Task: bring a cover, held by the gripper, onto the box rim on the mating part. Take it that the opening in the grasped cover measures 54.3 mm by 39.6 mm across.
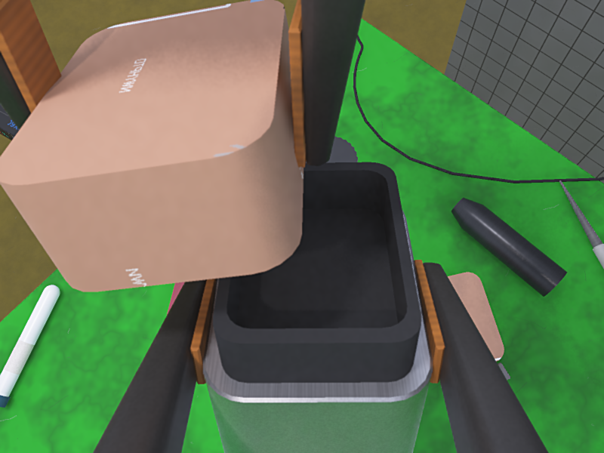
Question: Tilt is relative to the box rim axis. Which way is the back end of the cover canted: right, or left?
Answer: It's canted left.

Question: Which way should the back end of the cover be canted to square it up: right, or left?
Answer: It should be canted right.

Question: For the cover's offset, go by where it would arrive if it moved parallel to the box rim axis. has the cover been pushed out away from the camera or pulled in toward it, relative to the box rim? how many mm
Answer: pushed out away from the camera, 9.6 mm

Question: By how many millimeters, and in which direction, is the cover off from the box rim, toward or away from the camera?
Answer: 9.6 mm away from the camera

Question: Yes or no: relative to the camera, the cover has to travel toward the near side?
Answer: Yes

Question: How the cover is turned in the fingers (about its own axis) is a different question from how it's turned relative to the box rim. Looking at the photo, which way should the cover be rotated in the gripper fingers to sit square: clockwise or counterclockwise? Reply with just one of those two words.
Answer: clockwise

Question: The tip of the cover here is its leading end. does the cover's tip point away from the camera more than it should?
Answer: no

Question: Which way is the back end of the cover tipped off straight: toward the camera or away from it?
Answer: The back end is tipped away from the camera.

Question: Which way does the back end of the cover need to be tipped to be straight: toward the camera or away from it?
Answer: The back end needs to be tipped toward the camera.

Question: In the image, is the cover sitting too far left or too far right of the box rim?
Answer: Left

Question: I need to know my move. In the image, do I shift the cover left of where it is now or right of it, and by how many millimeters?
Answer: Right of it, 23.1 mm
